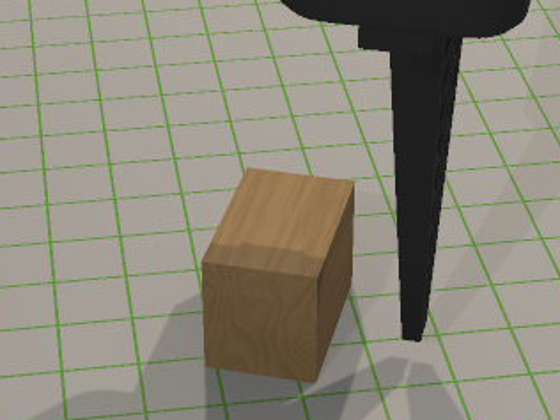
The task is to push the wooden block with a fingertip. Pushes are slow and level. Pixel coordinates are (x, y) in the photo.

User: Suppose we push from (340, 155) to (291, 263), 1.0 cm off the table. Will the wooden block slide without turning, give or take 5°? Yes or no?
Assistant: Yes
